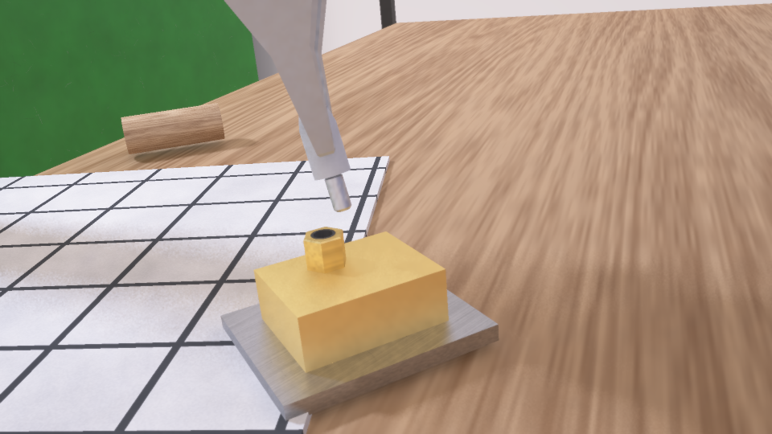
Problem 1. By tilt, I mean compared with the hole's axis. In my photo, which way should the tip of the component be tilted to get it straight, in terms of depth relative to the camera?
Away from the camera
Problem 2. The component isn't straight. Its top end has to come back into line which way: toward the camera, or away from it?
toward
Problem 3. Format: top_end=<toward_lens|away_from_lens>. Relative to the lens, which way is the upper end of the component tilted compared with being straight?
top_end=away_from_lens
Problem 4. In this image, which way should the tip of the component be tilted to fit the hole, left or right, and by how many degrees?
Left, 10 degrees
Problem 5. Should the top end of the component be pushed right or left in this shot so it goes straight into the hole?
Right.
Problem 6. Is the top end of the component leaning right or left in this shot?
Left.
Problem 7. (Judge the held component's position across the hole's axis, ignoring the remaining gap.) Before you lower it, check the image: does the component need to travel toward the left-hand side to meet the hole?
Yes
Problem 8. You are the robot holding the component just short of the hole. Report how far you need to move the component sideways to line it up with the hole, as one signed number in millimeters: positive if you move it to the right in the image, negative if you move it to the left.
-6.9 mm
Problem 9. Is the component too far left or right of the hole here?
right
